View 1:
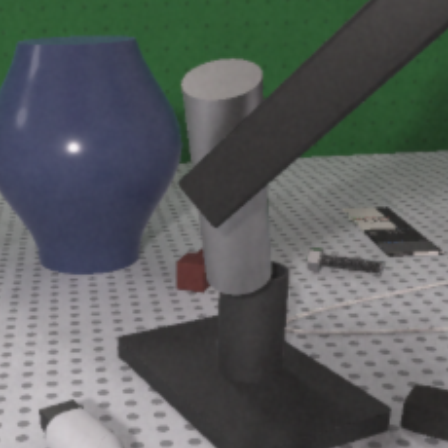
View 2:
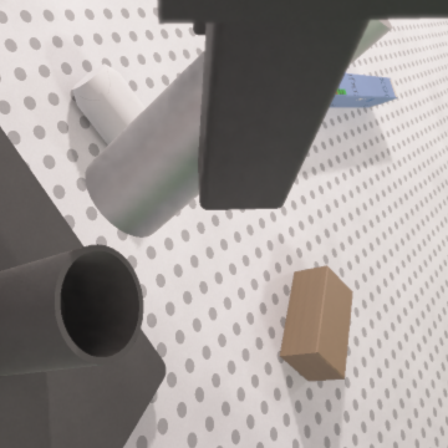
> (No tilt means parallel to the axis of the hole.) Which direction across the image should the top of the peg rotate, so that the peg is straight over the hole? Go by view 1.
Right
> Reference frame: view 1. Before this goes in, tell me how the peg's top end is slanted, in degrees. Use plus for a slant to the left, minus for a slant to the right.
+5°
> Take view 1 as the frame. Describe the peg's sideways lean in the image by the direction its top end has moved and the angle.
Left, 5°
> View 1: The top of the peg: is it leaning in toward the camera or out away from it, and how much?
In toward the camera, 21 degrees
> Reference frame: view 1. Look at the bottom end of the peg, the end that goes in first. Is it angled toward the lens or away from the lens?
away
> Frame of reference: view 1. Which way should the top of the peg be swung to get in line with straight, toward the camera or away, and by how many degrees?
Away from the camera, 21°
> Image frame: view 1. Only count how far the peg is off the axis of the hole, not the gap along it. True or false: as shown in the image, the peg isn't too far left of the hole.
False
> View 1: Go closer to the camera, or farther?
Farther.
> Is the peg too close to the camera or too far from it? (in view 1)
Too close
